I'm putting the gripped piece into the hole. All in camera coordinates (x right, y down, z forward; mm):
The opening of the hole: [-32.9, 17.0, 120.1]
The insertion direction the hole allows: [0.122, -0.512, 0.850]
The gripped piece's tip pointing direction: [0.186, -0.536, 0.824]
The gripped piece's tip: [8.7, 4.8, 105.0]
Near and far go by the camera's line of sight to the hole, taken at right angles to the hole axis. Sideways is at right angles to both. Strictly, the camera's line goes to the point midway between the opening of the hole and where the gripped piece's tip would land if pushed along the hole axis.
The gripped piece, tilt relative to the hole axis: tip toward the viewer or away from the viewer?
Toward
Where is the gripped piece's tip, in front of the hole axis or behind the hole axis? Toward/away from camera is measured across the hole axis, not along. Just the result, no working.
In front
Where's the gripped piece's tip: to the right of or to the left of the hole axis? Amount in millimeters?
33.9 mm right
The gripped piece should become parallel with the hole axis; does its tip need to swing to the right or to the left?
Left
